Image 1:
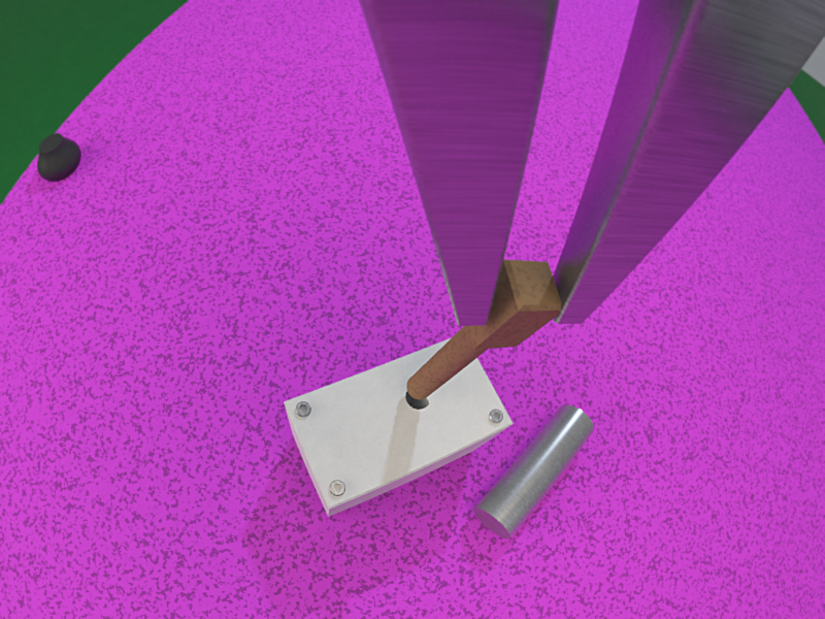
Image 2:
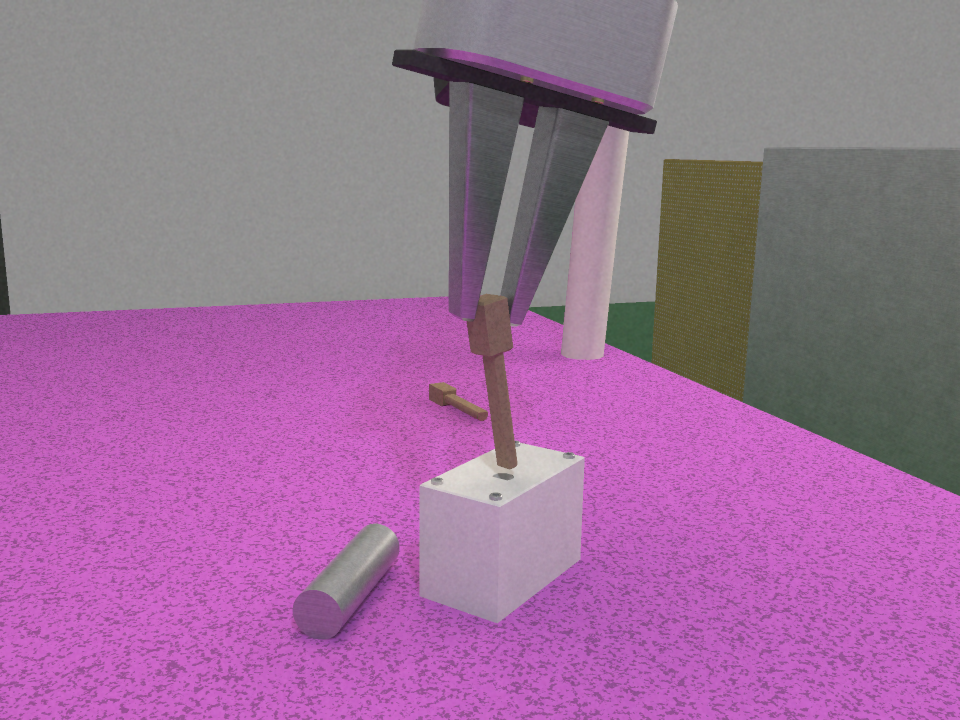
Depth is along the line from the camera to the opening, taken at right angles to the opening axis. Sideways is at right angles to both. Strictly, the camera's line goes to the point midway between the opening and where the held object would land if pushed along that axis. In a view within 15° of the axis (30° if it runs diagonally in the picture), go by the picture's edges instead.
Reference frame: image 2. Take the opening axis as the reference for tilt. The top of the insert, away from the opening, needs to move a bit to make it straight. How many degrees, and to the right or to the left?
8° to the right
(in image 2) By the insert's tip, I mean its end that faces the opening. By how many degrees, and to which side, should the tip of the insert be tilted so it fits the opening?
8° to the left
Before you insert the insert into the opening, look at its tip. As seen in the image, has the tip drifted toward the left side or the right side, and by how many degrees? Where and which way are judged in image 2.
The right side, 8 degrees
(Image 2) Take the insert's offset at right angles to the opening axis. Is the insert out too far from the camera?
No
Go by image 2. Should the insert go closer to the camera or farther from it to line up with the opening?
Farther
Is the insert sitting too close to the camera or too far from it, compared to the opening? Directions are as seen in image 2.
Too close
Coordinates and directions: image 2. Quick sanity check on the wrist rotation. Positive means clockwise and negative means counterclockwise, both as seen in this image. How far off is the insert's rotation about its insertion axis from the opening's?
15°
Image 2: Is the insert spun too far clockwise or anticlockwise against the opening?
clockwise
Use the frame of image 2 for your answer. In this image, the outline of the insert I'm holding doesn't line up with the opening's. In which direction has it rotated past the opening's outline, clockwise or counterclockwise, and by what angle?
Clockwise, 15°.
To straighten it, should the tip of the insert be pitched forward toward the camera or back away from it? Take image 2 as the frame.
The tip should be pitched forward toward the camera.
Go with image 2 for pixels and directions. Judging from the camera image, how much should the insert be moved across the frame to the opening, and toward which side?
1.8 mm toward the left
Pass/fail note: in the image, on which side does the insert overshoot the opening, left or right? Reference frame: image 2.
Right
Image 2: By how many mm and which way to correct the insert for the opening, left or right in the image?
1.8 mm left
